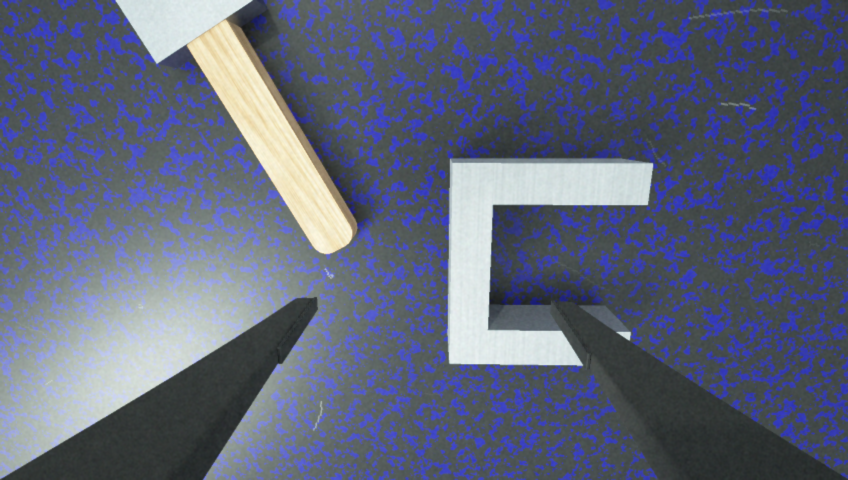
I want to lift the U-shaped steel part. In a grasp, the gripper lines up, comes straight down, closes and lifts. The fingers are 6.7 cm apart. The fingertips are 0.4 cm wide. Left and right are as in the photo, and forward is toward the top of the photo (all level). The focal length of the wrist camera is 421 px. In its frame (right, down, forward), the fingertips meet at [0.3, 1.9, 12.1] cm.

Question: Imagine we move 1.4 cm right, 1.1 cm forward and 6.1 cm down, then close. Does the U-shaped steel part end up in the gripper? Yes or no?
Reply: Yes
